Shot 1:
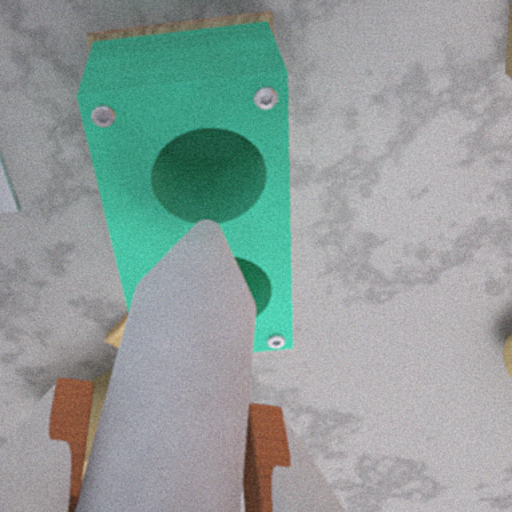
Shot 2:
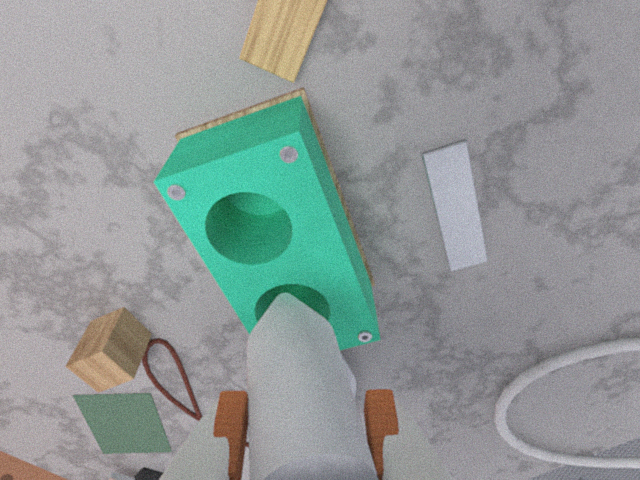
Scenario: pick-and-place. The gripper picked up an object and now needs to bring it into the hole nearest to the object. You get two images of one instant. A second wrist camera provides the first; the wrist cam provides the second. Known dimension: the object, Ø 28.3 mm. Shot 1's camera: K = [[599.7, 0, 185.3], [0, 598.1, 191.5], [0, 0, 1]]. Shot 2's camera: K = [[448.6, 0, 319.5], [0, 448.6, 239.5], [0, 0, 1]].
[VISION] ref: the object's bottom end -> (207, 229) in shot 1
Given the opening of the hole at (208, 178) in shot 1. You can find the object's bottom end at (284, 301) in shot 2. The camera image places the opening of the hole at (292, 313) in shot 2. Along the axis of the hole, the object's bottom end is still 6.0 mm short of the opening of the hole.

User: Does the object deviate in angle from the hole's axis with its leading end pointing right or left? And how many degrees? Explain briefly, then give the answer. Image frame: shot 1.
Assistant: Leading end at (207, 229)
50 mm back along its center line: (177, 403)
If it were straight, that would be at (220, 389)
The difference has a component of 45.1 px left
At about 5.08 px/mm, that's 45.1 / 5.08 = 8.9 mm
Its rear end leans asin(8.9 / 50) = 10° that way, so its leading end points right
=> right, 10°
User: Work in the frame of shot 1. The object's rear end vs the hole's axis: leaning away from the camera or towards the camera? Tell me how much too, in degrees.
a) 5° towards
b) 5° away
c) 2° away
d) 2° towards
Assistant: b
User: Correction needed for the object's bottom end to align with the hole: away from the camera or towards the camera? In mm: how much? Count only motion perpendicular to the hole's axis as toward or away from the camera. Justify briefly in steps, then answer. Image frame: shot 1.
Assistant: Shot 1: leading end at (207, 229), hole at (208, 178)
Shot 2: leading end at (284, 301), hole at (292, 313)
Let g be the gap along the axis, d the offset away from shot 1's camera, and s the offset to the right in shot 1
s ≈ -1.4 mm
In shot 1 it looks 13.3 mm out along the axis: 0.55 g + 0.83 d + 0.01 s = 13.3
In shot 2 it looks -4.2 mm out along the axis: 0.69 g - 0.67 d + 0.27 s = -4.2
Solving: g = 6.1 mm, d = 12.0 mm
=> towards, 12.0 mm
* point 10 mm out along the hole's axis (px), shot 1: (210, 201)
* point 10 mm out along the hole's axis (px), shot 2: (291, 331)
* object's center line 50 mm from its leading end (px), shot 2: (301, 404)
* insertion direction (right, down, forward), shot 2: [-0.02, -0.57, 0.82]
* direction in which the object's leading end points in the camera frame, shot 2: [-0.16, -0.44, 0.89]
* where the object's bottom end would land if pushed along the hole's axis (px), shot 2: (285, 290)
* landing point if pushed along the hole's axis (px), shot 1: (206, 216)
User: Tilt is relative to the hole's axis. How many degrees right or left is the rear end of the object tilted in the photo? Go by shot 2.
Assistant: 7° right.
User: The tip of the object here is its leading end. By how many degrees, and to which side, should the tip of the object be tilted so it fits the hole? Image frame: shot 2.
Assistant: 7° to the right
